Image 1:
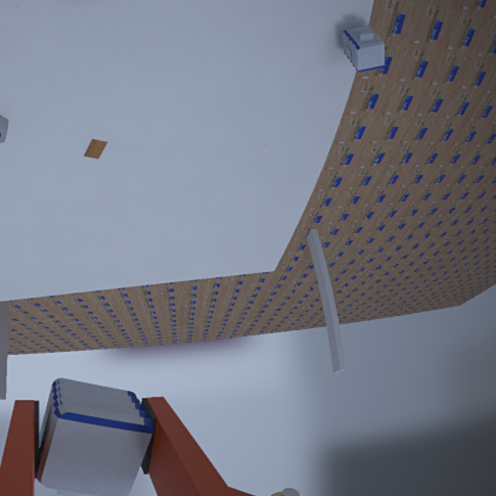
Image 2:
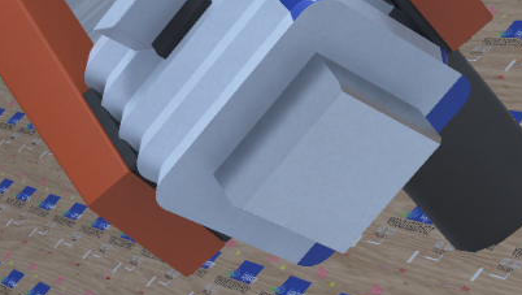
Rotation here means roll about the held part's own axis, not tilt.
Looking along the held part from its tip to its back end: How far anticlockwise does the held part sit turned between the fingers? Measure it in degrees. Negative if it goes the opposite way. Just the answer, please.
12.8

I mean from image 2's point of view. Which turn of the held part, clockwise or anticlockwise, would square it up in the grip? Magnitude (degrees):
clockwise, 12.8°

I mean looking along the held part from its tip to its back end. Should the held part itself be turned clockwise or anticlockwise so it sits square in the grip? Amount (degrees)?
clockwise, 12.8°
